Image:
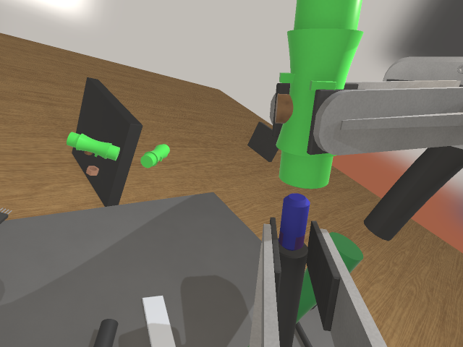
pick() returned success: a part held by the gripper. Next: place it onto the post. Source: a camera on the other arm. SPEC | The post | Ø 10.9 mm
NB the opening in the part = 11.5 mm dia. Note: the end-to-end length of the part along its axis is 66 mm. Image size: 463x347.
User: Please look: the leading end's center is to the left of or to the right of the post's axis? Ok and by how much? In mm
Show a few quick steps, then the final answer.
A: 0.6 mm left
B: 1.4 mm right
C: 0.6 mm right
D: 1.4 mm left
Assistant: Leading end at [303, 178], post at [297, 196]
Gap along the axis ≈ 8.7 mm
Pushed straight on, it lands at [300, 198]
Its miss has a component of 3.4 px to the right
Scale that way ≈ 2.48 px/mm
Offset = 3.4 / 2.48 = 1.4 mm
Answer: B
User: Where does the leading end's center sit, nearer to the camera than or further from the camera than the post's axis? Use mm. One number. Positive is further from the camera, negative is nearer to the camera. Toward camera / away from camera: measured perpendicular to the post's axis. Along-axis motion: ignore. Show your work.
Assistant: Leading end at [303, 178], post at [297, 196]
Gap along the axis ≈ 8.7 mm
Pushed straight on, it lands at [300, 198]
Its miss has a component of 0.6 px nearer to the camera
Scale that way ≈ 1.05 px/mm
Offset = 0.6 / 1.05 = 0.6 mm
Answer: -0.6
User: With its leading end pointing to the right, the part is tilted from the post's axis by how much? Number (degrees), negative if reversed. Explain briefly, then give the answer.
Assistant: Leading end at [303, 178]
50 mm back along its center line: [322, 41]
If it were straight, that would be at [322, 41]
The difference has a component of 0.0 px to the right
At about 3.11 px/mm, that's 0.0 / 3.11 = 0.0 mm
Its rear end leans asin(0.0 / 50) = 0° that way
Answer: 0
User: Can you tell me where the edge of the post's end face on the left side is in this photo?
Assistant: [288, 195]
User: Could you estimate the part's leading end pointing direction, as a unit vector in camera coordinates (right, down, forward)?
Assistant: [-0.03, 0.93, 0.37]
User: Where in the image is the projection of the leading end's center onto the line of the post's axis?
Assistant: [299, 177]
